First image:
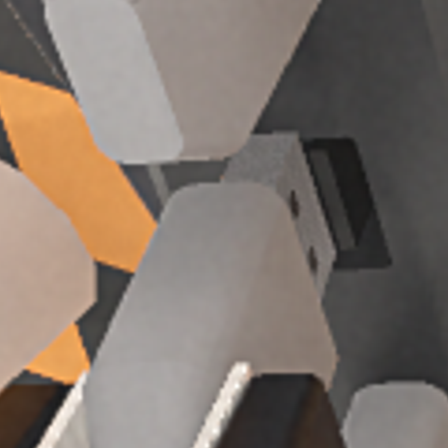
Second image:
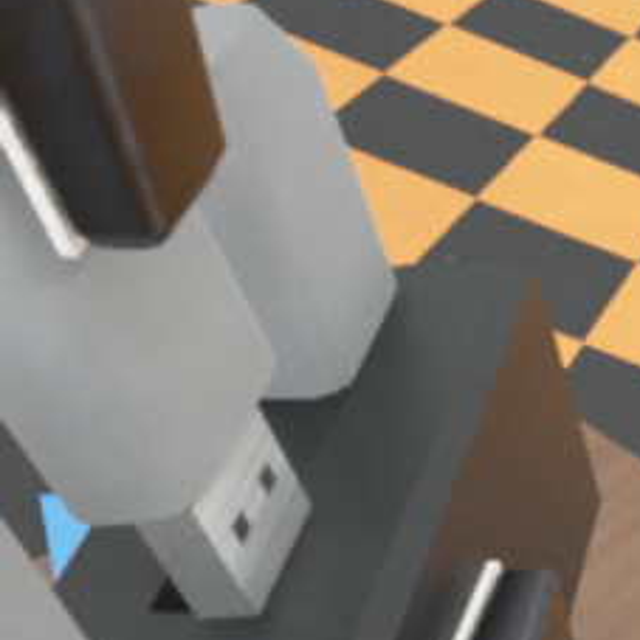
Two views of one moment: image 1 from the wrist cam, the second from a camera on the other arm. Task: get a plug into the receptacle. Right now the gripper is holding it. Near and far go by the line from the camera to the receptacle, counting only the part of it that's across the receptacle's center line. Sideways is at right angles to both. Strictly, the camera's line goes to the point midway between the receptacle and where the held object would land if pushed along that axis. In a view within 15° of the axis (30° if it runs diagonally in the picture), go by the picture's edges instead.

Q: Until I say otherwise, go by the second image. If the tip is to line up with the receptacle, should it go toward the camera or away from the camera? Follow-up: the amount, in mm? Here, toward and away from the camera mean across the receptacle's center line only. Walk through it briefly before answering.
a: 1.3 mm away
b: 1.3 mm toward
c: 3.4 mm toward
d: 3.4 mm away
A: The second image: tip at (258, 561), receptacle at (215, 552)
The first image: tip at (289, 195), receptacle at (341, 205)
Let g be the gap along the axis, d the offset away from the second image's camera, and s the offset to the right in the second image
s ≈ 2.3 mm
In the second image it looks -1.8 mm out along the axis: 0.8 g + 0.6 d - 0.01 s = -1.8
In the first image it looks -4.0 mm across the axis (right is positive): 0.93 d - 0.38 s = -4.0
Solving: g = 0.3 mm, d = -3.4 mm
Answer: d
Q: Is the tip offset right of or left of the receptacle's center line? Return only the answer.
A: right
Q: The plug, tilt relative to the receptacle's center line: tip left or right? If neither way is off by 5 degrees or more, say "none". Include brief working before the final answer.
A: Tip at (258, 561)
20 mm back along its center line: (125, 342)
If it were straight, that would be at (140, 342)
The difference has a component of 13.3 px left
At about 17.28 px/mm, that's 13.3 / 17.28 = 0.8 mm
Its rear end leans asin(0.8 / 20) = 2° that way, so its tip points right
Answer: none
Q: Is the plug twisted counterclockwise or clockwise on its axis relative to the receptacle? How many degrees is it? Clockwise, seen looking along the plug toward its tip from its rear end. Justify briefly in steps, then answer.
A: Across its tip, its midline runs from (228, 563) to (287, 559)
Matched to the receptacle, that would run from (228, 563) to (287, 559)
So it's rolled about 0°
Answer: 0 degrees
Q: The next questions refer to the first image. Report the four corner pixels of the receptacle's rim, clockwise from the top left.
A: (287, 140), (354, 136), (393, 267), (330, 271)
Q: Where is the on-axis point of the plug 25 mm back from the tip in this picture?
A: (216, 391)
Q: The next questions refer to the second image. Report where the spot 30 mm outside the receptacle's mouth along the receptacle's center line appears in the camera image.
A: (15, 198)
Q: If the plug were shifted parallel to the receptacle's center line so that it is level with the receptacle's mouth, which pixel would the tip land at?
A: (259, 563)
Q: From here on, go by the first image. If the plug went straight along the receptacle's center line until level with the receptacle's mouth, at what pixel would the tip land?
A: (289, 194)
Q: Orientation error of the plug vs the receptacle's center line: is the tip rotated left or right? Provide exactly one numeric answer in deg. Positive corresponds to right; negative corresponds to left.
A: -2
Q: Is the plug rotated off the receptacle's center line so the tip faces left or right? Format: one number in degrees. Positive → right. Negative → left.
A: -2
